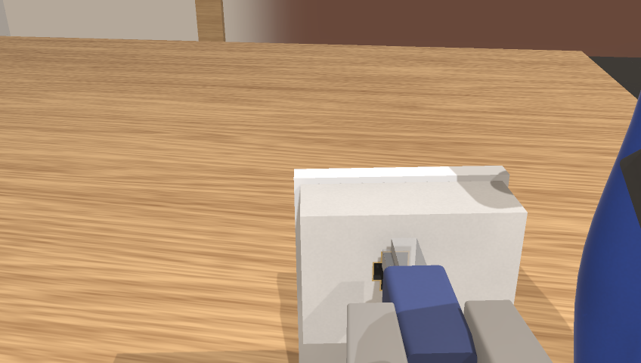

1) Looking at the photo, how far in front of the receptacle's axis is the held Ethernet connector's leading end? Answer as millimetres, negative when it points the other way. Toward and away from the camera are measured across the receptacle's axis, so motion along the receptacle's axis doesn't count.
+6.4
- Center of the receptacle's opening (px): [394, 271]
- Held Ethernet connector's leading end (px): [402, 256]
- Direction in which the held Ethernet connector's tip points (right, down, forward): [-0.02, -0.40, 0.92]
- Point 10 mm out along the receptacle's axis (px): [399, 291]
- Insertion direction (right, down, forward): [-0.02, -0.40, 0.92]

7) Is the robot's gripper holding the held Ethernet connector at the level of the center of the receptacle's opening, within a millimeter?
No
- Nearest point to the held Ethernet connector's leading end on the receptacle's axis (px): [396, 279]
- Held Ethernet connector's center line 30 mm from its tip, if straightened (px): [424, 328]
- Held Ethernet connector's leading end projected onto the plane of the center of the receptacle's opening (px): [400, 248]
